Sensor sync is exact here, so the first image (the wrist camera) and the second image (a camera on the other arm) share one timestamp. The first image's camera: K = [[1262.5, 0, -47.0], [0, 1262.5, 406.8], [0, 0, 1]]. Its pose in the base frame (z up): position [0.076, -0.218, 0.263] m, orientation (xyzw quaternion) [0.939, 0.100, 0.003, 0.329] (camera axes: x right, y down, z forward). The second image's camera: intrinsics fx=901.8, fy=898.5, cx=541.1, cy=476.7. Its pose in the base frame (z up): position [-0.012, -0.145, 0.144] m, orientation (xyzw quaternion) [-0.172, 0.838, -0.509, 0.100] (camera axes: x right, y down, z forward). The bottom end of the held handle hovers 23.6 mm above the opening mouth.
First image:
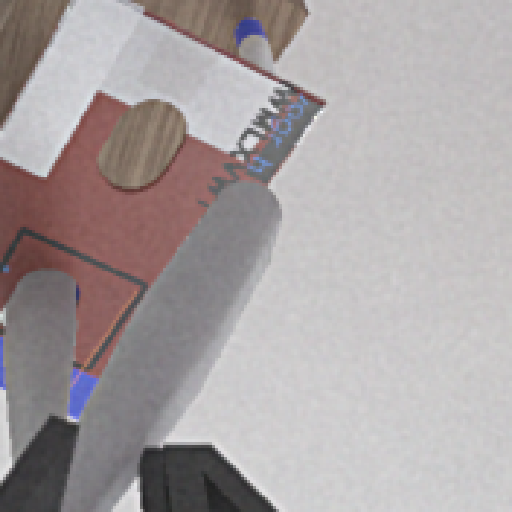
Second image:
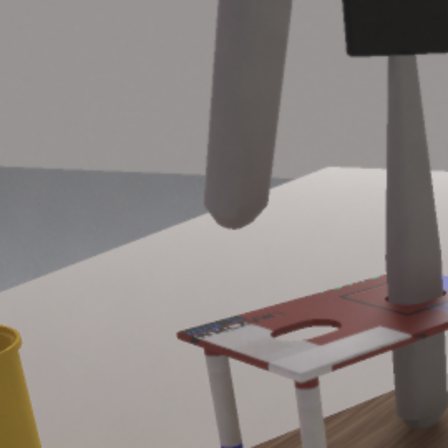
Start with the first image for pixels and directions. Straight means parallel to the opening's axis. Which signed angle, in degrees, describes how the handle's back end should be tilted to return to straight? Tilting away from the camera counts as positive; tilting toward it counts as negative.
+15°
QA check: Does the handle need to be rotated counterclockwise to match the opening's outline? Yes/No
No
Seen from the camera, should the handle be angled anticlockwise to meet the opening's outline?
No
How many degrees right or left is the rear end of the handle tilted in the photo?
16° left.
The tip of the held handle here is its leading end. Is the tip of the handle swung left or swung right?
It's swung right.
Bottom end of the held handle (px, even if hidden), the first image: (247, 224)
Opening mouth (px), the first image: (142, 147)
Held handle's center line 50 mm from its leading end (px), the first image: (156, 369)
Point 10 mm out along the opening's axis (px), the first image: (146, 177)
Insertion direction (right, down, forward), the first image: [0.06, -0.62, 0.78]
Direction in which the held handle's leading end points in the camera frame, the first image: [0.39, -0.44, 0.81]
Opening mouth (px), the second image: (306, 329)
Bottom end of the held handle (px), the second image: (234, 219)
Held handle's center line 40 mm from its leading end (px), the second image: (253, 27)
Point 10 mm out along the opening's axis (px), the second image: (301, 285)
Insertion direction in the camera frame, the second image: [-0.01, 0.89, 0.46]
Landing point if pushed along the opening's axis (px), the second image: (250, 325)
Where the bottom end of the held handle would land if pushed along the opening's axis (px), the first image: (229, 148)
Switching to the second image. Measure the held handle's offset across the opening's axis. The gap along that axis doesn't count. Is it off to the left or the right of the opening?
left
